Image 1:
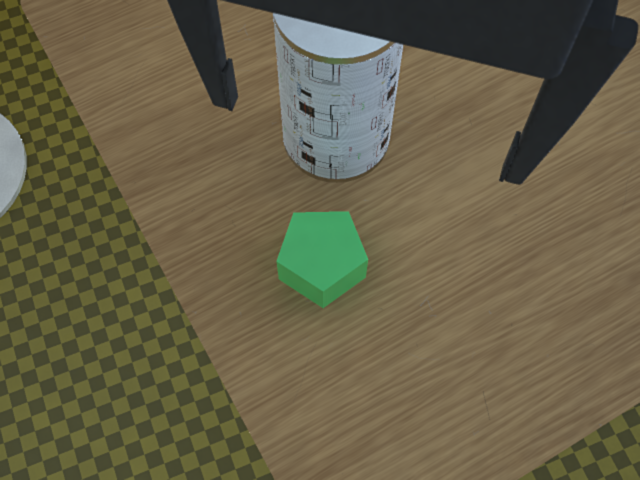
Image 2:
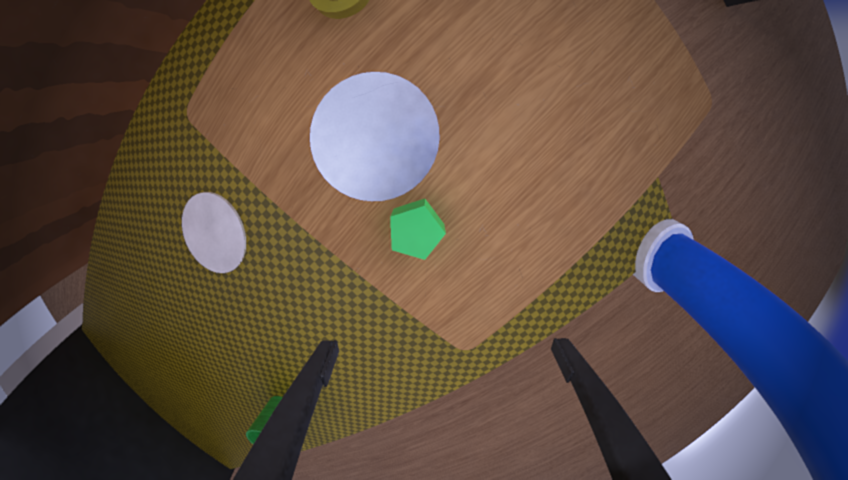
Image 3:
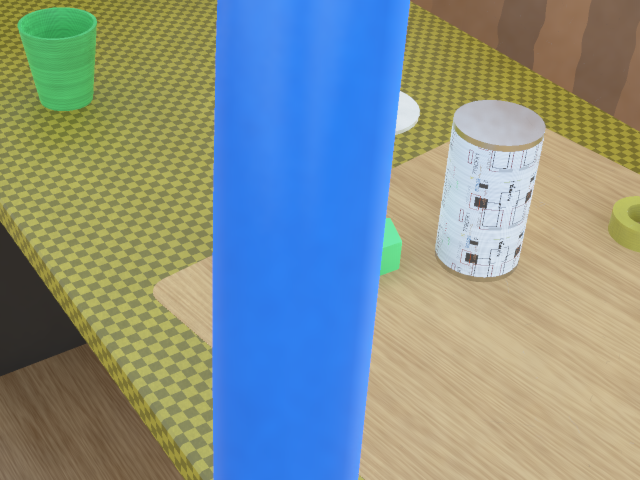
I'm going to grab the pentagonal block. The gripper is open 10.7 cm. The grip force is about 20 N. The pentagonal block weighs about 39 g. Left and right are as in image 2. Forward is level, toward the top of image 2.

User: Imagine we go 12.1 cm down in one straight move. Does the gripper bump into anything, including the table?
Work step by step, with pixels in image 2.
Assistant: Path of the gripper's tip: (447, 348) to (439, 249)
Height above the table: 16.2 cm to 4.1 cm
Nothing is in the way.
Answer: No
